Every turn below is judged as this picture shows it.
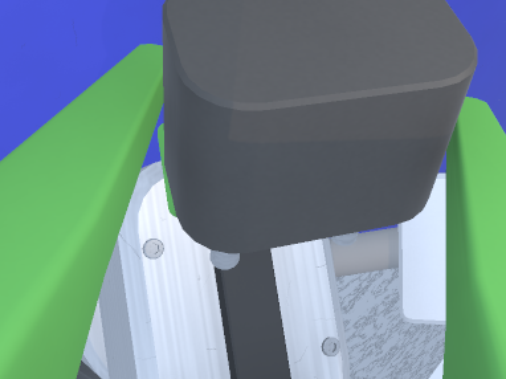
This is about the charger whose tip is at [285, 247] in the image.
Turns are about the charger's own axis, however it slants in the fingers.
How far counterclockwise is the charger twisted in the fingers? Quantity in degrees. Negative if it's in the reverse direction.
24

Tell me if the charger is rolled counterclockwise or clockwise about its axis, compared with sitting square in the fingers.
Counterclockwise
